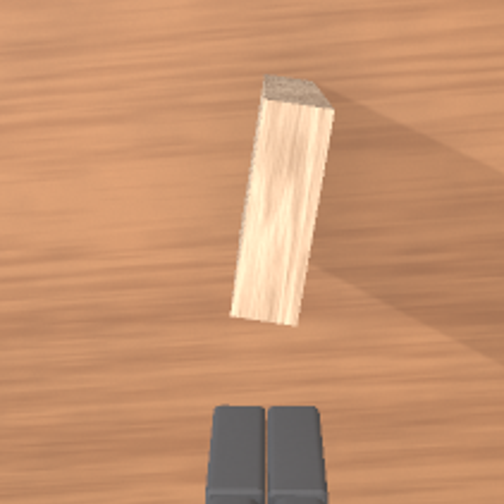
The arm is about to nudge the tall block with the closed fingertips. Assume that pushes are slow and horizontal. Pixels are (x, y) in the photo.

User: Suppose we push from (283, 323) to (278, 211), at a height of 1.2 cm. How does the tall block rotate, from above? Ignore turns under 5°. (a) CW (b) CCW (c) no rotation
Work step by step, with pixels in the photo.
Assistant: In the photo, it goes mostly up.
The center of mass is at (278, 180). Projected to the push's height, it's at (276, 160).
The push's line passes through the center of mass.
Pushing up, through the center of mass, slides it with almost no turn.
Answer: c
